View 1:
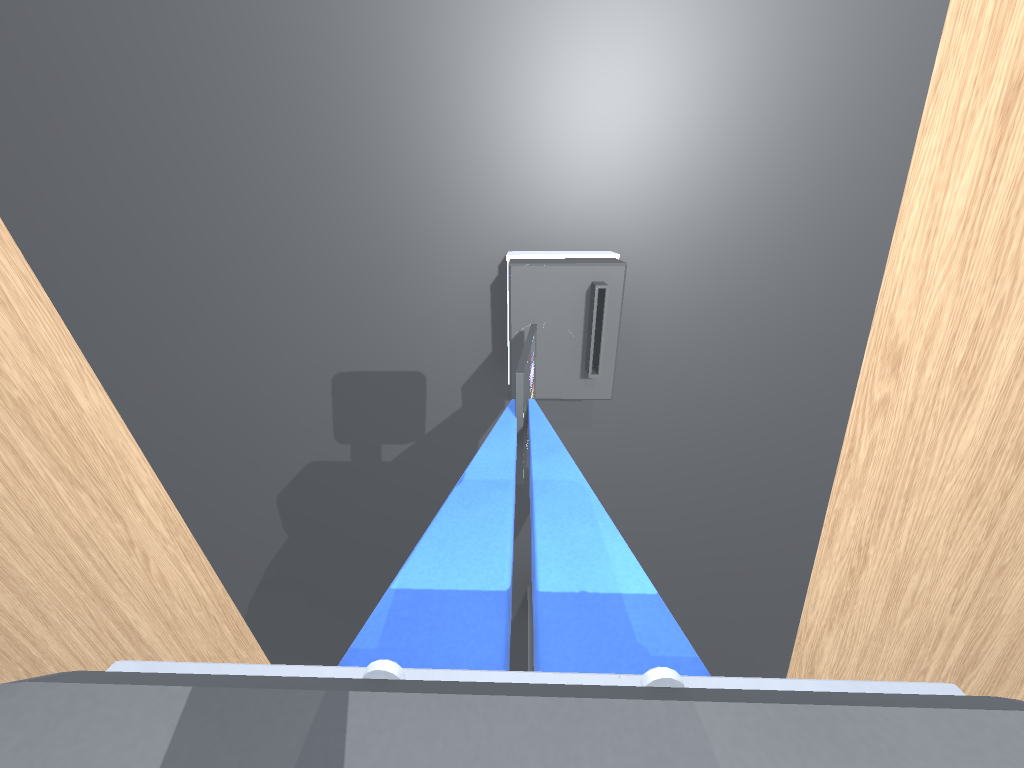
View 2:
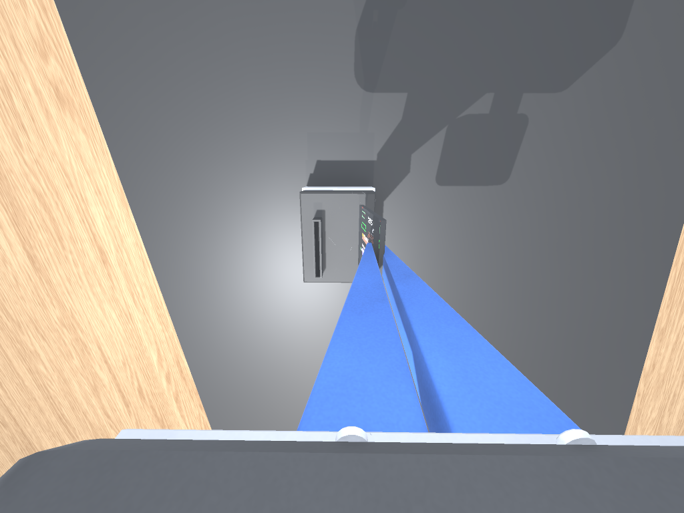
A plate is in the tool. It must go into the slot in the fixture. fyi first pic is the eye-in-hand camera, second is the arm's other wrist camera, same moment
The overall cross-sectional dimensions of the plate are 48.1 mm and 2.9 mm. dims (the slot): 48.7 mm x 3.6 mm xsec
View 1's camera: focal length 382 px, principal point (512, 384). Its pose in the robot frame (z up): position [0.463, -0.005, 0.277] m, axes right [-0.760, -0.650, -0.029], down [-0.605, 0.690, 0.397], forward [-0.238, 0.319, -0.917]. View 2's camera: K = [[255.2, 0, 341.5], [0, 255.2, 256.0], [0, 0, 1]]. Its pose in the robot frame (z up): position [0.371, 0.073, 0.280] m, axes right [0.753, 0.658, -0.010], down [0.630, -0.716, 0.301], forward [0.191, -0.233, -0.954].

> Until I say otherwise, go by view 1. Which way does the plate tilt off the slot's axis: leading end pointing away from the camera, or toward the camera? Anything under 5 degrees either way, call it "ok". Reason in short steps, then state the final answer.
Leading end at (533, 367)
50 mm back along its center line: (524, 408)
If it were straight, that would be at (535, 409)
The difference has a component of 3.7 px toward the camera
At about 2.13 px/mm, that's 3.7 / 2.13 = 1.7 mm
Its tail end leans asin(1.7 / 50) = 2° that way, so its leading end points away from the camera
Answer: ok
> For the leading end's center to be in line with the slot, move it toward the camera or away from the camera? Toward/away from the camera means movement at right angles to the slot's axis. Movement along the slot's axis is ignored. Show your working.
View 1: leading end at (533, 367), slot at (598, 333)
View 2: leading end at (360, 235), slot at (317, 250)
Let g be the gap along the axis, d the offset away from view 1's camera, and s the offset to the right in view 1
s ≈ -38.9 mm
In view 1 it looks -3.7 mm out along the axis: 0.33 g + 0.91 d + 0.26 s = -3.7
In view 2 it looks -22.8 mm out along the axis: 0.3 g - 0.73 d + 0.61 s = -22.8
Solving: g = 10.8 mm, d = 3.1 mm
Answer: toward
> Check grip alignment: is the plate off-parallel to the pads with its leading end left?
no
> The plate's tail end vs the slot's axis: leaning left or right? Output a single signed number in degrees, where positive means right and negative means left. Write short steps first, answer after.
Leading end at (533, 367)
50 mm back along its center line: (524, 408)
If it were straight, that would be at (535, 409)
The difference has a component of 10.6 px left
At about 2.34 px/mm, that's 10.6 / 2.34 = 4.5 mm
Its tail end leans asin(4.5 / 50) = 5° that way, so its leading end points right
Answer: -5
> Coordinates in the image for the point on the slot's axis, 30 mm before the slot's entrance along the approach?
(609, 351)
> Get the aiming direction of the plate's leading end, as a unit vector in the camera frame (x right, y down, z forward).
[0.13, -0.39, 0.91]
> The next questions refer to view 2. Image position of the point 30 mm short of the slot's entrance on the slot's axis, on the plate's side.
(313, 261)
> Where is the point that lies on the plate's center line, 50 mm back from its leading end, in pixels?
(373, 254)
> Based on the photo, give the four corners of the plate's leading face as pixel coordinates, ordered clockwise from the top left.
(359, 204), (363, 204), (361, 264), (358, 264)
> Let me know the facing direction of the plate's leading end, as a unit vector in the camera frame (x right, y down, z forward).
[-0.09, -0.30, 0.95]
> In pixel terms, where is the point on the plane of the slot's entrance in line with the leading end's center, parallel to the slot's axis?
(359, 232)
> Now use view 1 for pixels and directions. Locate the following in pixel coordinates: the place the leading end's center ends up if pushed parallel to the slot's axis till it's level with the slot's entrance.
(532, 360)
